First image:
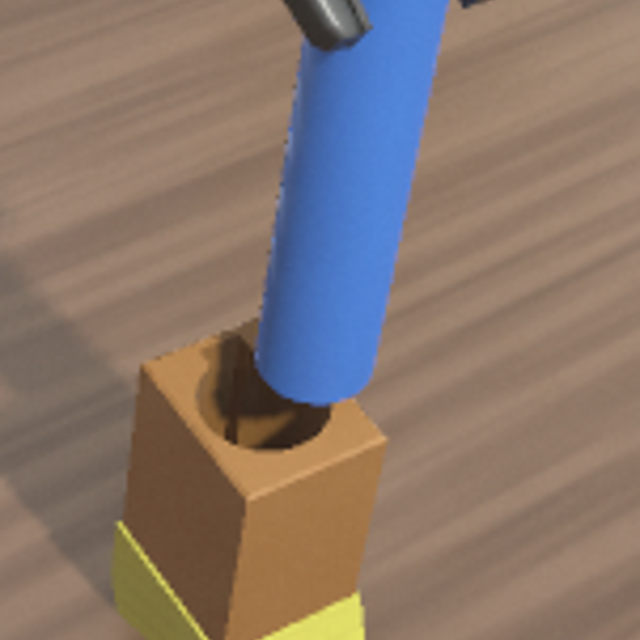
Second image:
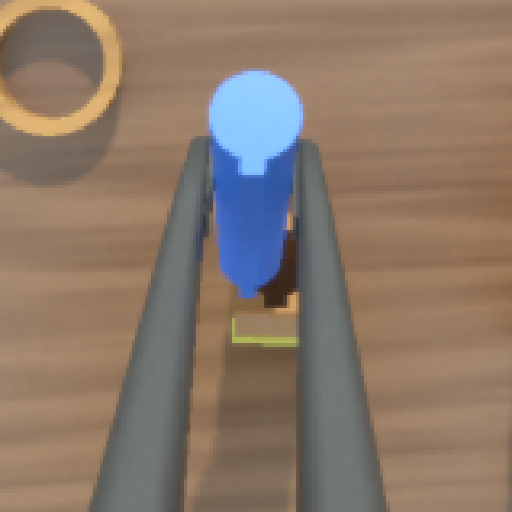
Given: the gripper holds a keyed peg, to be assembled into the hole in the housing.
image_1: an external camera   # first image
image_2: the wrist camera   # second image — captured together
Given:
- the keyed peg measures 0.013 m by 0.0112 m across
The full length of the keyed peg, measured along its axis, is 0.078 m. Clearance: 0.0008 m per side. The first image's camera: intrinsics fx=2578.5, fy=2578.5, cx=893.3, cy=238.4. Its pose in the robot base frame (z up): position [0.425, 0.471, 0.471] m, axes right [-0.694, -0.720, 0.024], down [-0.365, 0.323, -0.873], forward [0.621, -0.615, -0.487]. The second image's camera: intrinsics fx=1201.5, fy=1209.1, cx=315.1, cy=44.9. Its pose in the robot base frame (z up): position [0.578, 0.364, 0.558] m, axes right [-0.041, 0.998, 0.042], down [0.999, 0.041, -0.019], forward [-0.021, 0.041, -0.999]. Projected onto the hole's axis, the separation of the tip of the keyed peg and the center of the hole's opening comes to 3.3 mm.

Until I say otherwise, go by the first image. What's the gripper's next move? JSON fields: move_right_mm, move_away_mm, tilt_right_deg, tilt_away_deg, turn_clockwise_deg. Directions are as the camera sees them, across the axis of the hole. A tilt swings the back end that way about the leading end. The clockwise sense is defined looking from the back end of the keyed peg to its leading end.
{"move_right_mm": -4.0, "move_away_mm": -3.1, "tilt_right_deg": 0, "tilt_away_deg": 0, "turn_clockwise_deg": -1}
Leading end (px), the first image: (314, 359)
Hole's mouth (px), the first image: (264, 399)
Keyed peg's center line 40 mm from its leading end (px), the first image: (369, 52)
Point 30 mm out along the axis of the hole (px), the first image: (300, 177)
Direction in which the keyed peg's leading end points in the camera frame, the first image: [-0.27, 0.68, 0.68]
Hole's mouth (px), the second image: (277, 262)
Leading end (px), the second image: (250, 256)
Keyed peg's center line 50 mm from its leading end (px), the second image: (253, 179)
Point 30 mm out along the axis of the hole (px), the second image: (281, 223)
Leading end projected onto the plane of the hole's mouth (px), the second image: (250, 260)
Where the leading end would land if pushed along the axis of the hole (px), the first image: (310, 381)
